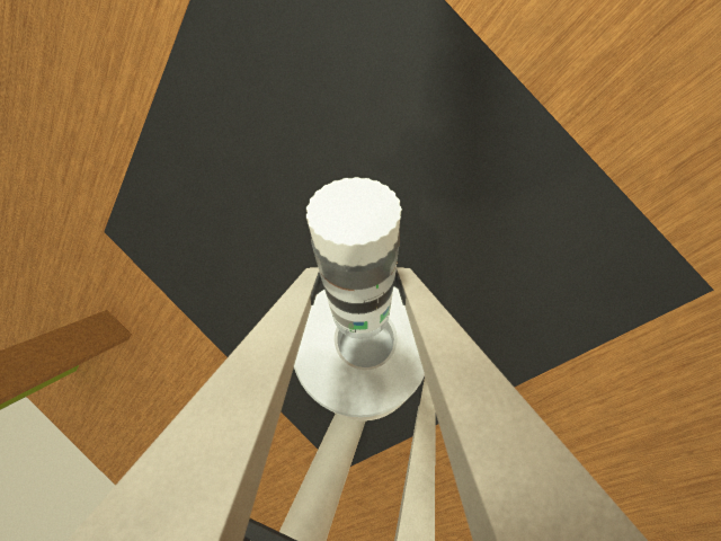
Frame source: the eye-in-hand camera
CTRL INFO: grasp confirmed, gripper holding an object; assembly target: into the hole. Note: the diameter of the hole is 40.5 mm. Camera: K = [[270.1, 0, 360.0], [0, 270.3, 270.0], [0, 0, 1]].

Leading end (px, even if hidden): (361, 312)
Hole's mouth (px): (365, 337)
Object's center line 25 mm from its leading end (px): (359, 293)
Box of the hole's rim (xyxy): [337, 310, 394, 366]
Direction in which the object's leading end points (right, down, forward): [0.03, 0.55, 0.83]
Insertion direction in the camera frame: [0.04, 0.51, 0.86]
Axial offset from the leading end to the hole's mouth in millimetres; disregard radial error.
Hard to tell at this size: about 16 to 36 mm. A closer look would help.
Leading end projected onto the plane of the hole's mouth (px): (362, 329)
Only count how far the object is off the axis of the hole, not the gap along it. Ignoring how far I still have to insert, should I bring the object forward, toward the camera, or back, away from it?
I should bring it forward.
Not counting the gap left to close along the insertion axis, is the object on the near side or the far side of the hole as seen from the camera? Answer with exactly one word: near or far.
far
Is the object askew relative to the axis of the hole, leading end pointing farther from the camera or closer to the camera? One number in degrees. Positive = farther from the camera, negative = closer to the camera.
-2
